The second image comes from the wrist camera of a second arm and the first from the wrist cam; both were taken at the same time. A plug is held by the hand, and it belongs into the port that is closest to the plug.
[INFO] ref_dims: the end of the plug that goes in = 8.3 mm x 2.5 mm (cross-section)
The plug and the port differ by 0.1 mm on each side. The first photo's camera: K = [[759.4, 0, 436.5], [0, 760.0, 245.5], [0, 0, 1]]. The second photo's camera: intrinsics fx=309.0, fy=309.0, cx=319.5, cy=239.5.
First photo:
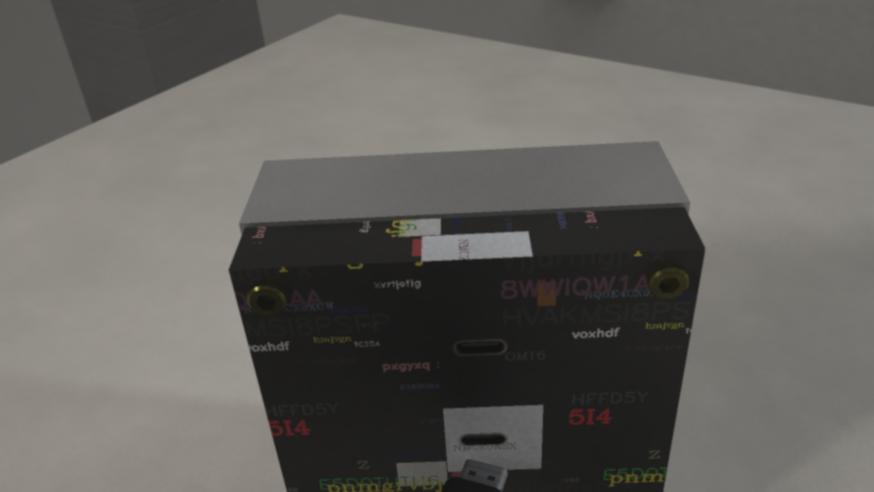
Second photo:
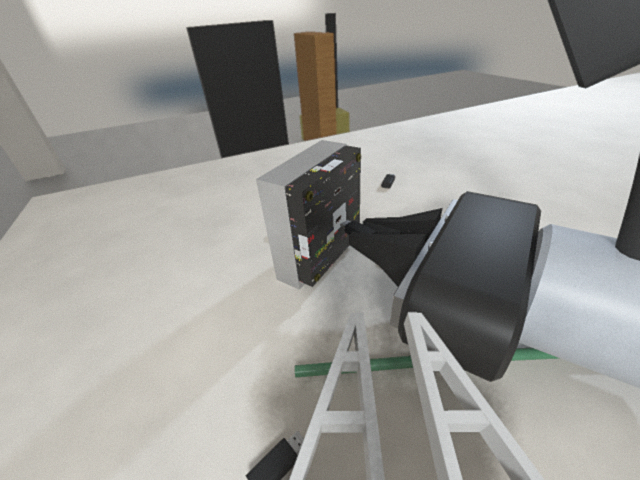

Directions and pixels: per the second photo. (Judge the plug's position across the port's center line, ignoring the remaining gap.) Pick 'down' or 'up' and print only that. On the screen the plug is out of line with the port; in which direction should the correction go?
up
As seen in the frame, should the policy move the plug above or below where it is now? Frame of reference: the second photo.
Above
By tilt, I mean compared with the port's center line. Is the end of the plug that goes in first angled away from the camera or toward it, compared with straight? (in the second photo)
away
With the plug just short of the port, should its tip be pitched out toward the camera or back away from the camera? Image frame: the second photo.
Out toward the camera
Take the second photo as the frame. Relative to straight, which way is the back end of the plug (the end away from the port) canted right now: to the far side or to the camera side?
Camera side
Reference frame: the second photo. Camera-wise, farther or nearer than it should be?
Farther
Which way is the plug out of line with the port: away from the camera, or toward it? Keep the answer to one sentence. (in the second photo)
It is out of line away from the camera.
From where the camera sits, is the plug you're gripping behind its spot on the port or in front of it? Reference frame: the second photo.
Behind
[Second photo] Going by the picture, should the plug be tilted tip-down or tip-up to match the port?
tip-down
